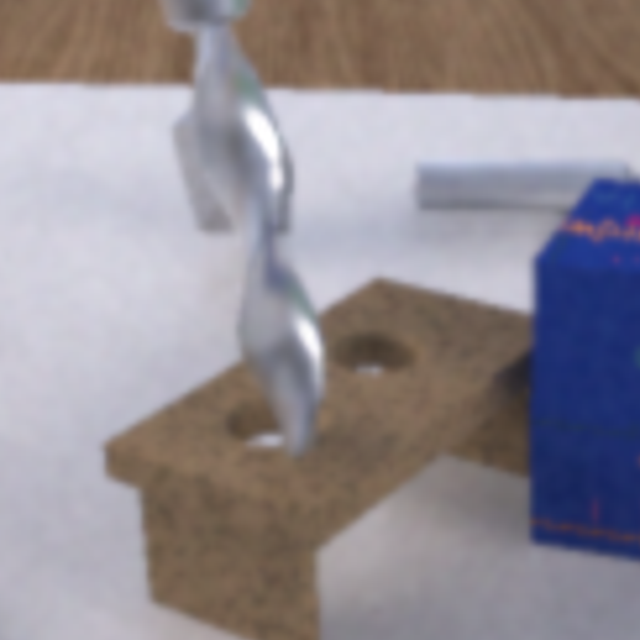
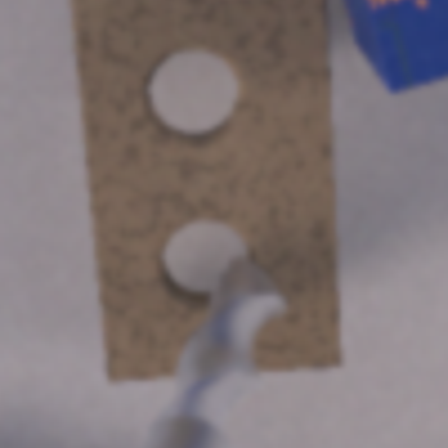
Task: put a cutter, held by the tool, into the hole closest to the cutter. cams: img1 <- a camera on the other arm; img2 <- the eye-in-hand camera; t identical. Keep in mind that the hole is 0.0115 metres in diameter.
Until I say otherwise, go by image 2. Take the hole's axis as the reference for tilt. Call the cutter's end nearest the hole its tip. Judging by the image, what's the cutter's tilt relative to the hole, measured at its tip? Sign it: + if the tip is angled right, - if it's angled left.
10°
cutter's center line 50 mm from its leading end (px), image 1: (214,41)
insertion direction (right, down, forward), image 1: [0.07, 0.94, 0.33]
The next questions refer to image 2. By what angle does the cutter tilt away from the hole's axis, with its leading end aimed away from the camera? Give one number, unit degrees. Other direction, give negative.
-1
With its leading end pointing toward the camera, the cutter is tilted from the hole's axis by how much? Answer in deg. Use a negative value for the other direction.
+1
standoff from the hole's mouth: 0.7 mm
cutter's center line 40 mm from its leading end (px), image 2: (208,406)
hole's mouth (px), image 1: (276,419)
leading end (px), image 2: (255,286)
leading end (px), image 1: (300,438)
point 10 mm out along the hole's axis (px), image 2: (206,286)
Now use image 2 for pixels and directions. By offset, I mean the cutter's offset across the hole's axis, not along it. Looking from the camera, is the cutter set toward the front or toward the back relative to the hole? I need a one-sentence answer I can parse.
It is set toward the back.
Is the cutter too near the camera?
No
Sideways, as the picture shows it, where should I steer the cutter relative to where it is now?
Further left
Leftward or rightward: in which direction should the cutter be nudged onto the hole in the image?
Leftward
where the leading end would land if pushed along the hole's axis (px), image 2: (255,284)
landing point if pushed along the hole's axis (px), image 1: (301,442)
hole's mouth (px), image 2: (206,264)
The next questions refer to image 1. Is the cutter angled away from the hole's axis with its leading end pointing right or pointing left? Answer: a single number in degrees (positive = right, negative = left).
+8
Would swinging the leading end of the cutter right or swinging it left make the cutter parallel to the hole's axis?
left
